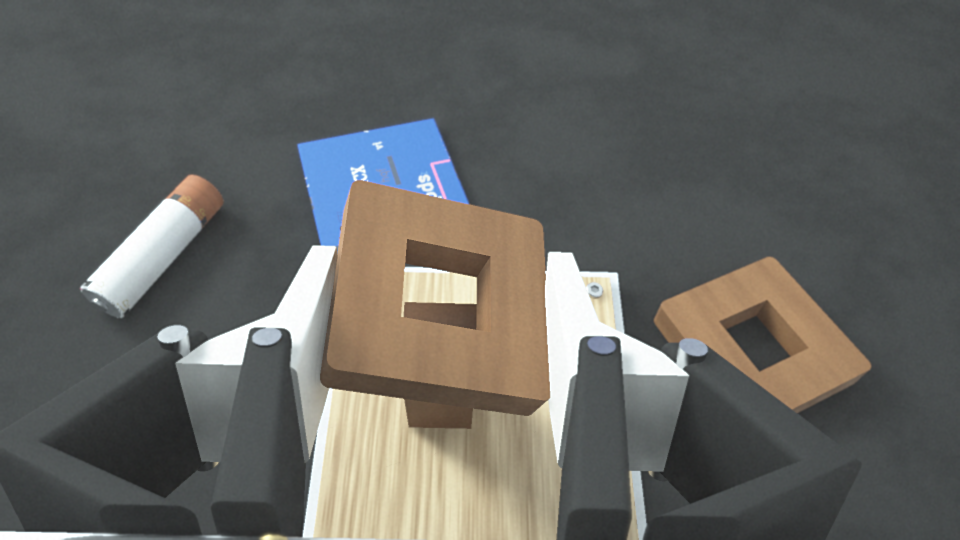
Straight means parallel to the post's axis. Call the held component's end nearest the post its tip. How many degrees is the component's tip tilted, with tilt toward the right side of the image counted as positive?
-18°
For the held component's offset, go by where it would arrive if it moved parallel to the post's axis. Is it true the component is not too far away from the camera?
No
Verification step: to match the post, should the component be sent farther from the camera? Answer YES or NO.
NO
